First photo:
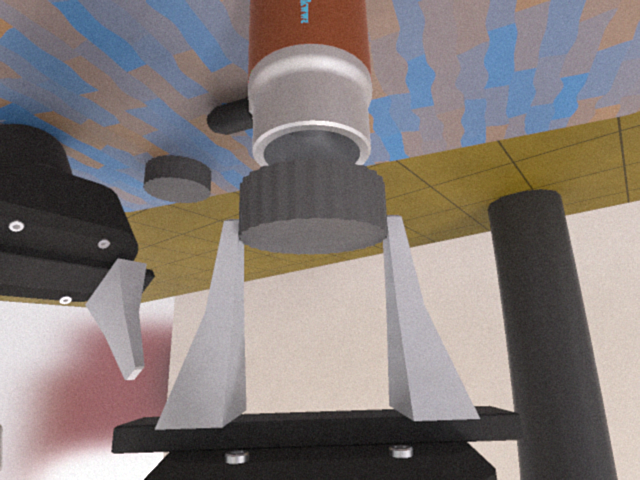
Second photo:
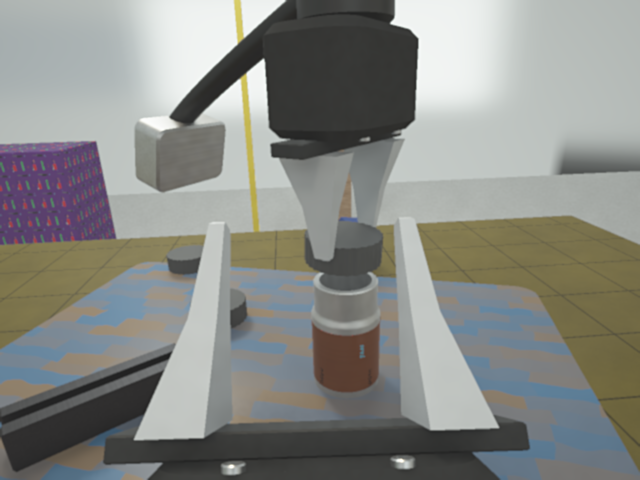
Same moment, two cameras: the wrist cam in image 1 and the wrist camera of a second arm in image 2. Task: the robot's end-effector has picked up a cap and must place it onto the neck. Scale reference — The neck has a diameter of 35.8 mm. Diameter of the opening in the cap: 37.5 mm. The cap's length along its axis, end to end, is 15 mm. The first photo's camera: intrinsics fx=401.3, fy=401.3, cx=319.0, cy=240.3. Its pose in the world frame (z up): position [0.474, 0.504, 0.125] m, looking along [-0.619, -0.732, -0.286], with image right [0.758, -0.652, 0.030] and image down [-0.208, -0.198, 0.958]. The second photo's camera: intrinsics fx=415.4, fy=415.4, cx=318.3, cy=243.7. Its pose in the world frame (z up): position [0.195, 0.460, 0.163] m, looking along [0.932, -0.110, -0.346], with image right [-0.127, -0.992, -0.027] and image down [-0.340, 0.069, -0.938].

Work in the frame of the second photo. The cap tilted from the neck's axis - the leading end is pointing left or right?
left
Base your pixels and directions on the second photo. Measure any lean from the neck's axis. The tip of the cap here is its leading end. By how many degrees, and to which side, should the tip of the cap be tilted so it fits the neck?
2° to the right
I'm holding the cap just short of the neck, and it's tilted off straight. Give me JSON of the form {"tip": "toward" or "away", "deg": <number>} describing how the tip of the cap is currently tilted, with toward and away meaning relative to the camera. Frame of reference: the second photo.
{"tip": "away", "deg": 2}
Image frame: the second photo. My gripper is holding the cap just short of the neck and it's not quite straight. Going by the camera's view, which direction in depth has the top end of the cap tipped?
Toward the camera
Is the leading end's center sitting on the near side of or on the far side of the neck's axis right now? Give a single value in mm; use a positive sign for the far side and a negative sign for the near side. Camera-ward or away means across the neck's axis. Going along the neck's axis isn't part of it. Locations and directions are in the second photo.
1
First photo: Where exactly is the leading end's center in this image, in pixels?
(312, 189)
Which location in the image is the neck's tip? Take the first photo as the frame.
(312, 156)
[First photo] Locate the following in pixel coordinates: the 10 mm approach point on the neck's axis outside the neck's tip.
(312, 186)
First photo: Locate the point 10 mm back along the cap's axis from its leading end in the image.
(313, 222)
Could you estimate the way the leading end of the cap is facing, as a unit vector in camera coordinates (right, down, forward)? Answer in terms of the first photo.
[-0.02, -0.97, 0.24]
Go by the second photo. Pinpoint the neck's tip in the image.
(345, 279)
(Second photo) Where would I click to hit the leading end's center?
(342, 259)
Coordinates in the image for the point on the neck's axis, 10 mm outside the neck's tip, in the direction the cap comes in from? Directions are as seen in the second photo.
(345, 262)
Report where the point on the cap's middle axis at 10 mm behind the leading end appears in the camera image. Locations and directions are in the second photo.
(343, 242)
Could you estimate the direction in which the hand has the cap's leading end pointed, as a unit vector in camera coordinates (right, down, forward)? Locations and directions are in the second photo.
[-0.01, 0.93, 0.38]
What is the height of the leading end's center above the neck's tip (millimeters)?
12
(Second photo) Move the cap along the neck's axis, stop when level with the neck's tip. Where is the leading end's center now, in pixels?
(343, 278)
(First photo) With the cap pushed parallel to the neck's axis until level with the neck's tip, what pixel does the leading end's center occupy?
(311, 153)
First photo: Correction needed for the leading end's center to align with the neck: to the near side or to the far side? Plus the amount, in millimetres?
2 mm to the far side
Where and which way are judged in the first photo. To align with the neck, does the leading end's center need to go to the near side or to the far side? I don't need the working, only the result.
far side
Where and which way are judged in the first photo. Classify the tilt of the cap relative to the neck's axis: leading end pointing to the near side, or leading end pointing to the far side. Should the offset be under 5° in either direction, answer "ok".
ok
